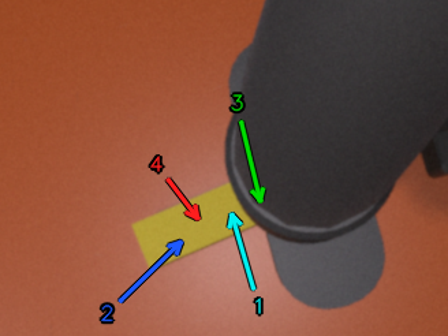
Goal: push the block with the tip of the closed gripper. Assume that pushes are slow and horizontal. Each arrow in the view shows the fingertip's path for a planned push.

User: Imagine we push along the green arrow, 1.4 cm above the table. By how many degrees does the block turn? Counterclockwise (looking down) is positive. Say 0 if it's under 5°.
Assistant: -23
